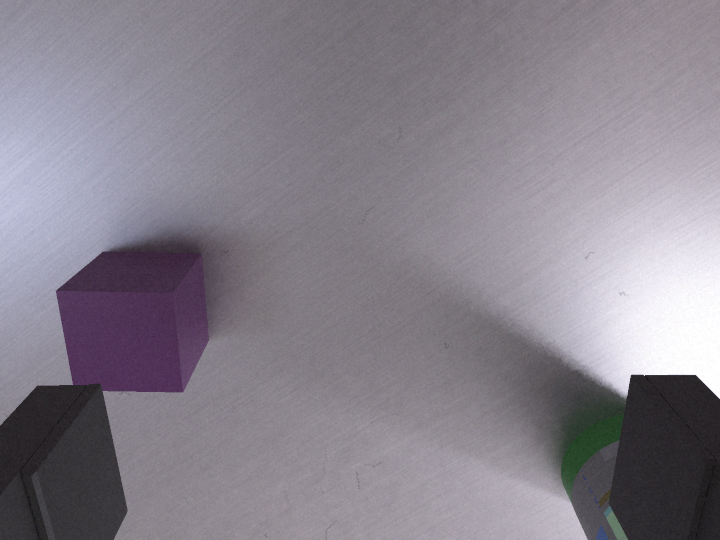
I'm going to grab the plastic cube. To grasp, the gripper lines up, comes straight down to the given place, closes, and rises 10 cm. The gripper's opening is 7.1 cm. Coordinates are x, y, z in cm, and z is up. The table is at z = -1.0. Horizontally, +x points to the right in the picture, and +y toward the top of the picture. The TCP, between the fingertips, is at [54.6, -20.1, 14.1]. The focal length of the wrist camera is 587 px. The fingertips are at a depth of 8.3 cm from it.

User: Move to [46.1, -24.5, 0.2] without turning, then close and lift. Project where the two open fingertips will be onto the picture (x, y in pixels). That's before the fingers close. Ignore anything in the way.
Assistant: [52, 310] and [234, 307]

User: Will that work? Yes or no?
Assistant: Yes

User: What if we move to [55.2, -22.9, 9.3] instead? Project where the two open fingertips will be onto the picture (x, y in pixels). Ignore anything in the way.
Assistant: [237, 414] and [540, 409]

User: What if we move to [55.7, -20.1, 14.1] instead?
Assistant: [194, 449] and [696, 440]
